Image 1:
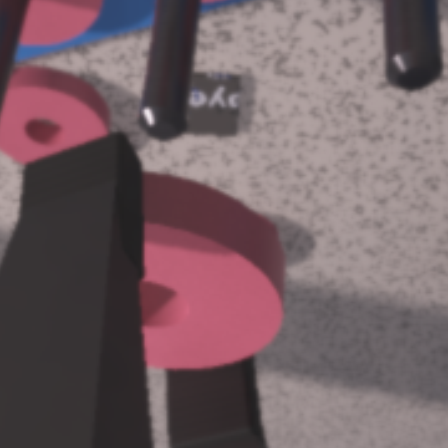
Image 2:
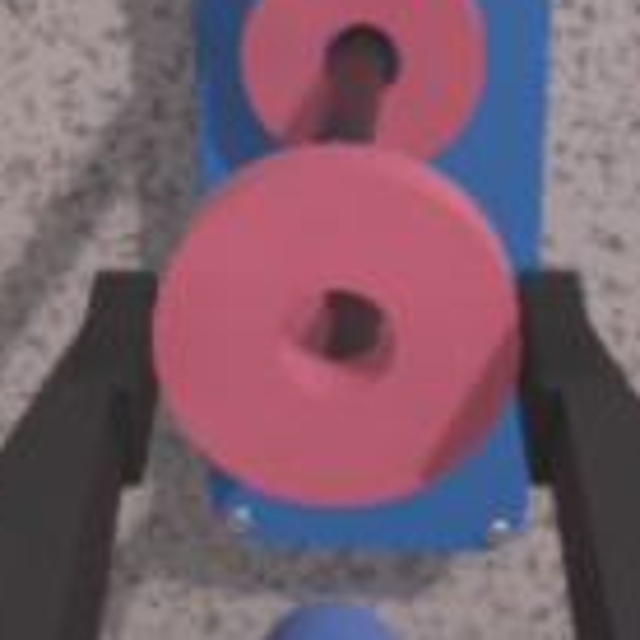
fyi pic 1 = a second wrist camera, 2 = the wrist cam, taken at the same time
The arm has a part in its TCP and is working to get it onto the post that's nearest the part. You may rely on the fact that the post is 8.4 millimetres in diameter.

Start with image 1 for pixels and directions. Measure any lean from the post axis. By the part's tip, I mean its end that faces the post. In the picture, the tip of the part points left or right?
right

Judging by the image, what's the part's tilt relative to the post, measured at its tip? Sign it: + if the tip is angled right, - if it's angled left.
3°

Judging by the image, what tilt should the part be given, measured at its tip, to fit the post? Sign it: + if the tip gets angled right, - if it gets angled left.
-3°

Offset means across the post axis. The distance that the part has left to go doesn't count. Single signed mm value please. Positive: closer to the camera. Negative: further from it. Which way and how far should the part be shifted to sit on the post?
-4.0

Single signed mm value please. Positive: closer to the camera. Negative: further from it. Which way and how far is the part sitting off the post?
4.0

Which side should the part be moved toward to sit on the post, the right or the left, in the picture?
left

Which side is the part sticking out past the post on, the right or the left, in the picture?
right

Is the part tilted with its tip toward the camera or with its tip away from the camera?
It's tilted 3° with its tip away from the camera.

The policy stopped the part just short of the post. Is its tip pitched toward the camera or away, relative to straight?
Its tip is pitched away from the camera.
